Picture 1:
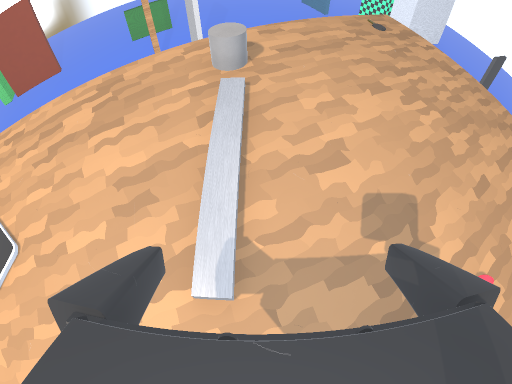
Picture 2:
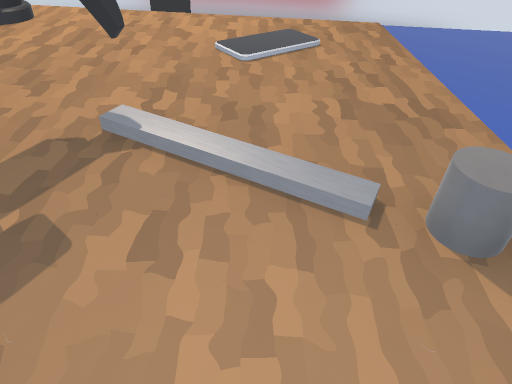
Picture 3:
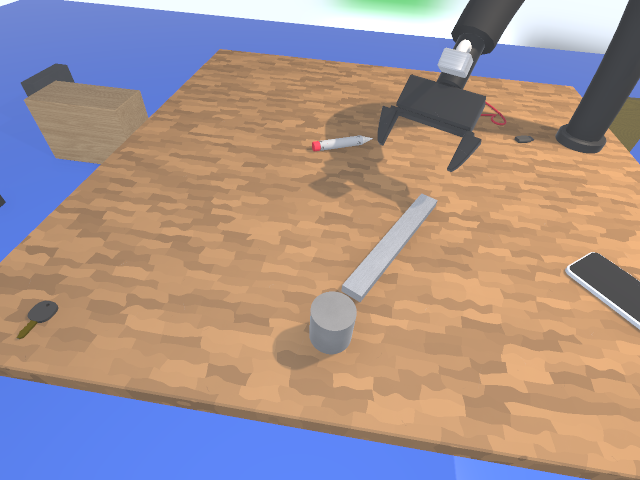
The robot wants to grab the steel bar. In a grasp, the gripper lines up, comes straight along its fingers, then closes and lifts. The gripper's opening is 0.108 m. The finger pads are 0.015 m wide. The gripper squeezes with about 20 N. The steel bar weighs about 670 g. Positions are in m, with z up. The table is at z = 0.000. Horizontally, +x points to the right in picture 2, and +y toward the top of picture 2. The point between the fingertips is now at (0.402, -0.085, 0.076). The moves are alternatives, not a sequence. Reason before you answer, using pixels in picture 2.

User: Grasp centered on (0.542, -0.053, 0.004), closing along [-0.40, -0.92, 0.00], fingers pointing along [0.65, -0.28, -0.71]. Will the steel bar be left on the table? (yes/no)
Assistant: Open fingertips: (228, 158) and (276, 106)
Their height above the table: 0.004 m
Way in: a finger hits the steel bar at (207, 144).
Answer: yes

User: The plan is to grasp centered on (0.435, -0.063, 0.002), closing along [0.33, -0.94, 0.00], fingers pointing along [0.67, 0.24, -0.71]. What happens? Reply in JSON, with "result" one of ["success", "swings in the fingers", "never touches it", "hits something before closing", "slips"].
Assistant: Open fingertips: (128, 105) and (139, 165)
Their height above the table: 0.002 m
Way in: a finger hits the table at (129, 170).
Answer: {"result": "hits something before closing"}

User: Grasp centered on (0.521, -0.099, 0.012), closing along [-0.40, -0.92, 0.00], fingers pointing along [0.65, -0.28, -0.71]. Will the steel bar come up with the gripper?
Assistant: Open fingertips: (193, 184) and (255, 119)
Their height above the table: 0.012 m
Way in: clear.
The fingers overlap it by 0.008 m from their tips.
Width at the pads: 0.028 m
Once gripped, the pads press on it about 5° from head-on.
Weight: about 670 g
Center of mass: (225, 153)
The pads can hold that.
Answer: Yes

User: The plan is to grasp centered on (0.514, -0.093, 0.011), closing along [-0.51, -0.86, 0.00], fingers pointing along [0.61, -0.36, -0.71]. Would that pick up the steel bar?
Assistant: Open fingertips: (176, 177) and (255, 119)
Their height above the table: 0.011 m
Way in: clear.
The fingers overlap it by 0.010 m from their tips.
Width at the pads: 0.028 m
Once gripped, the pads press on it head-on.
Weight: about 670 g
Center of mass: (225, 153)
The pads can hold that.
Answer: Yes
